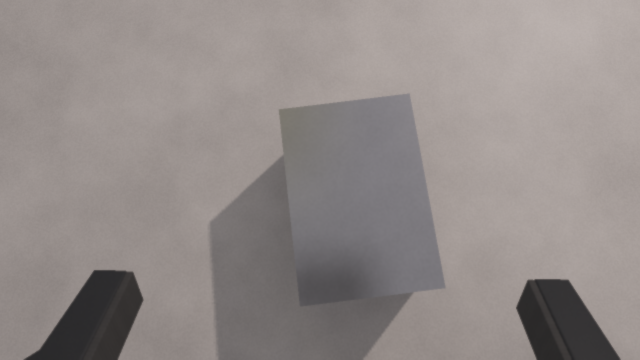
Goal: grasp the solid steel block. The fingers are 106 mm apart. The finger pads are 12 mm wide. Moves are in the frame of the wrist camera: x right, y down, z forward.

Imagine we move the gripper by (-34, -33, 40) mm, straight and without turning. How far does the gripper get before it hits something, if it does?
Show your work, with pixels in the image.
Path of the gripper's tip: (328, 289) to (234, 173)
Height above the table: 45 mm to 15 mm
After 35 mm, a finger hits the solid steel block at (444, 288).
Answer: About 35 mm

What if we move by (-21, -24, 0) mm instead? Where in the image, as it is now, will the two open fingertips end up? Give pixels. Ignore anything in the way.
(65, 200) and (445, 207)

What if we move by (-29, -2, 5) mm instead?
(46, 273) and (410, 281)

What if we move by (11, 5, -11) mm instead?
(165, 315) and (587, 324)
